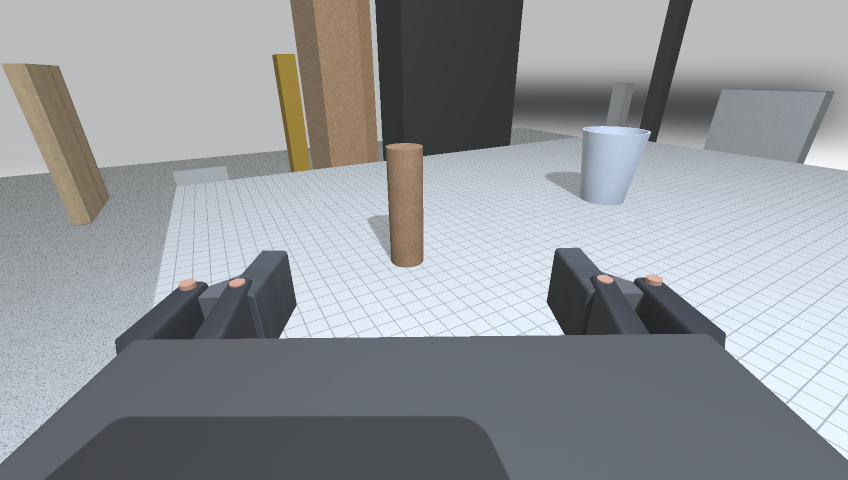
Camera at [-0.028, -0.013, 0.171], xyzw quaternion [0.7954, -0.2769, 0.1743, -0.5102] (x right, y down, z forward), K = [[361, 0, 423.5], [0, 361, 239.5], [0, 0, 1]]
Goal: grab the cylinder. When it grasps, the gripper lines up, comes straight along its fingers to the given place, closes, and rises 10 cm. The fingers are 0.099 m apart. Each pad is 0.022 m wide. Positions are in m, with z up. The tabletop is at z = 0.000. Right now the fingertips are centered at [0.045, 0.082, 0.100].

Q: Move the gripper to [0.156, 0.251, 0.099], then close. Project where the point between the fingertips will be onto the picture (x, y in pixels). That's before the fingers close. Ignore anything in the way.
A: [402, 162]

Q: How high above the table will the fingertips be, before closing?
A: 0.099 m

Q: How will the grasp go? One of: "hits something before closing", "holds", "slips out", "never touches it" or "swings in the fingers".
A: holds

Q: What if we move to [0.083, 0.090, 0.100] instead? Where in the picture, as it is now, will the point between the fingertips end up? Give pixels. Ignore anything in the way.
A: [475, 244]

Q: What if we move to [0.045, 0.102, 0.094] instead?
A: [393, 270]

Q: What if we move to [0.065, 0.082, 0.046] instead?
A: [454, 362]

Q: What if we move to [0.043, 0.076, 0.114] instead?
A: [426, 252]
